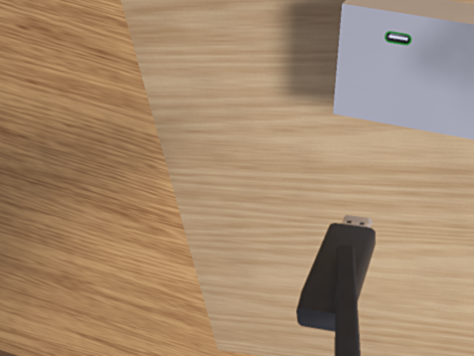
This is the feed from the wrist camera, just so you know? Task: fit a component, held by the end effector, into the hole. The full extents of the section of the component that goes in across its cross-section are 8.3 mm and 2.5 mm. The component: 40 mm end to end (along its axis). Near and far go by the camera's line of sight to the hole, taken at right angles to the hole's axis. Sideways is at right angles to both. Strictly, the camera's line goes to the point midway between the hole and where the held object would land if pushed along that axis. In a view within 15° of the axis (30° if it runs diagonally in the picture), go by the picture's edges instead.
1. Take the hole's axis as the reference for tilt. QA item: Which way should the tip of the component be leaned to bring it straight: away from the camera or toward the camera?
The tip should be leaned 5° away from the camera.

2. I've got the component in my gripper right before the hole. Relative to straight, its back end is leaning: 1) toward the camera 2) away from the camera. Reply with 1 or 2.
2

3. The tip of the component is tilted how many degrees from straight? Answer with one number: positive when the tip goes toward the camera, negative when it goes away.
+5°

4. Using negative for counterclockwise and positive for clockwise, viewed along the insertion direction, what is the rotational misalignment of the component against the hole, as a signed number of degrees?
-5°

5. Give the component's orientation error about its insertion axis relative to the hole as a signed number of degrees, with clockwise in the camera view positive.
-5°

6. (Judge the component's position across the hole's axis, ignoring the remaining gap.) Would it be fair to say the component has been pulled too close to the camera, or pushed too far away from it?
pushed

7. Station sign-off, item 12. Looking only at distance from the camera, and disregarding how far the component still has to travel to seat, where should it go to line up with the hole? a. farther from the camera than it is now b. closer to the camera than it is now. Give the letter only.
b

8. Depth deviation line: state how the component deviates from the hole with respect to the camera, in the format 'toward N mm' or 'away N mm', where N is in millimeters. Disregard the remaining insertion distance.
away 27.2 mm
